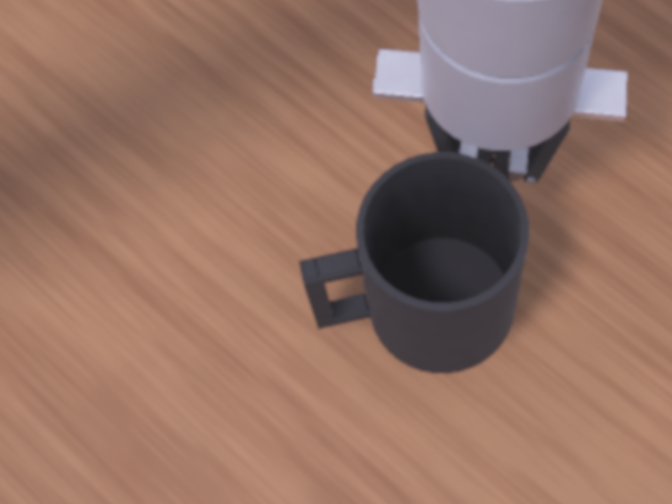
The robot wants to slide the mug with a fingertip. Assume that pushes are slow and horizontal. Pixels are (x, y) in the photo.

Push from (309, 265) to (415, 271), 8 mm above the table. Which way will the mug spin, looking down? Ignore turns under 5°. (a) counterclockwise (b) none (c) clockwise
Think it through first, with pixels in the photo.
In the photo, it goes mostly right.
The center of mass is at (430, 276). Projected to the push's height, it's at (430, 300).
The push's line passes above the center of mass.
Pushing right, above the center of mass, turns it clockwise.
Answer: c
